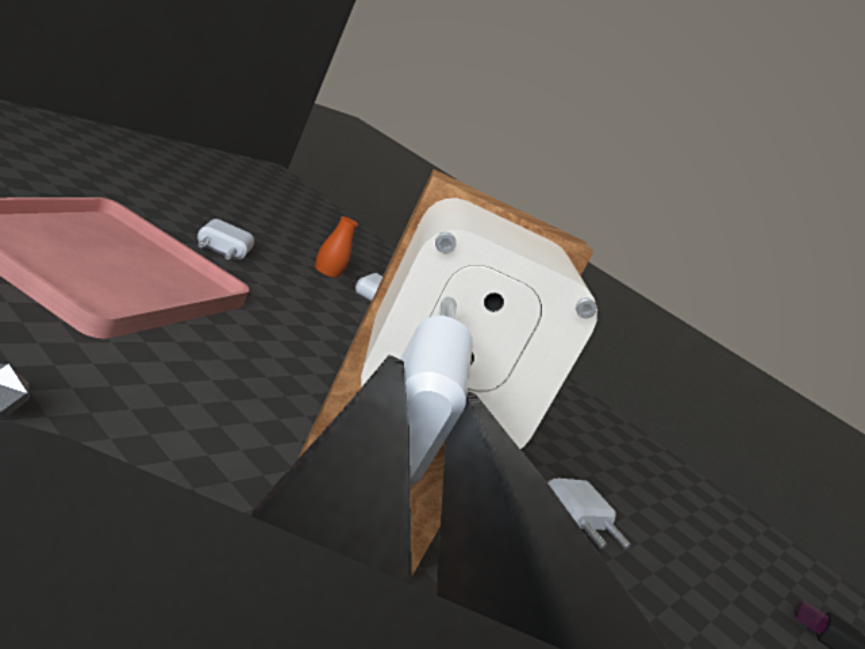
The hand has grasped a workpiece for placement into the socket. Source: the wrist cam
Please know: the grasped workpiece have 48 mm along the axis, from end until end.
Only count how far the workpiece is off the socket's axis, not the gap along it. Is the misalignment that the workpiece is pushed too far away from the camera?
No
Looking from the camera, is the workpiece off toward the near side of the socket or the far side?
Near side
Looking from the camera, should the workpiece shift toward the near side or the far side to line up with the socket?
Far side
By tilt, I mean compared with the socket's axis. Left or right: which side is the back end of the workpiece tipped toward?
Left
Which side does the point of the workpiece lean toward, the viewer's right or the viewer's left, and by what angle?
The viewer's right, 6°
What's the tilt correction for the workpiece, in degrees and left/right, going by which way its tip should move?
6° left
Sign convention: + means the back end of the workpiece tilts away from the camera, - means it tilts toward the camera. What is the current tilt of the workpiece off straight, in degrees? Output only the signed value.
+10
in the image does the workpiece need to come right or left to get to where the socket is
right
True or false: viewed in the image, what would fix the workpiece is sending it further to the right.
True
